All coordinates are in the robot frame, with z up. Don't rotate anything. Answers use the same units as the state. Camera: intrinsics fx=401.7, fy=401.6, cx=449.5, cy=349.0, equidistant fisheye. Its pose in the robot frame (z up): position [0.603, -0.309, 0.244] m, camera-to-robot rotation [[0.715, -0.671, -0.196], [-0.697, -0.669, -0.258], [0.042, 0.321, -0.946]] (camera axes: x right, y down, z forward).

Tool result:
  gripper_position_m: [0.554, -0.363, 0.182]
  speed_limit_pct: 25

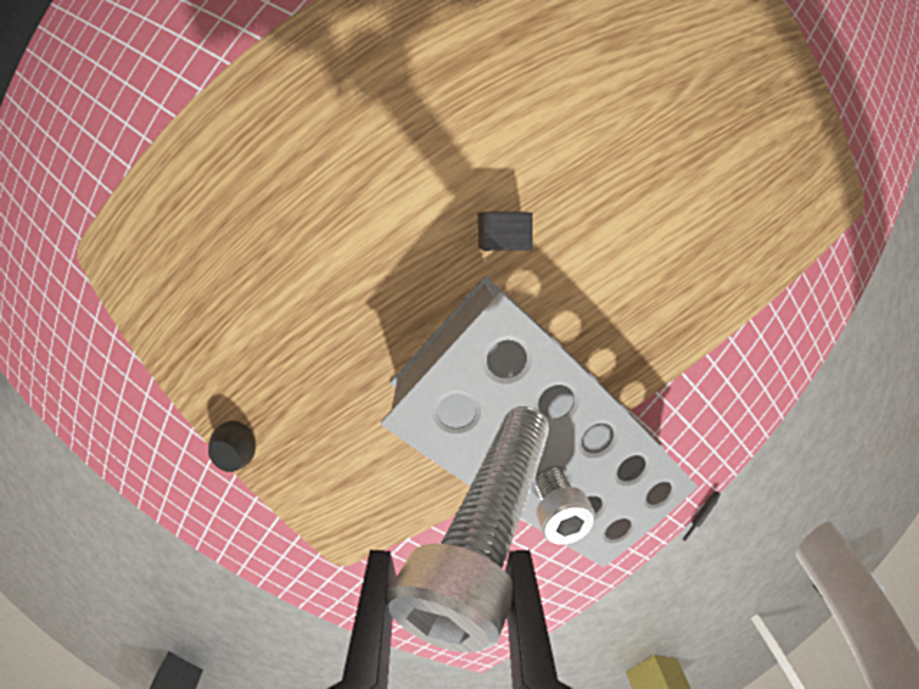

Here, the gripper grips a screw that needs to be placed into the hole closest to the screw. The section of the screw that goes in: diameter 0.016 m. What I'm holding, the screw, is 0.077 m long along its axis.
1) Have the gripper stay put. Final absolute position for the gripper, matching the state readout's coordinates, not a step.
[0.554, -0.363, 0.182]
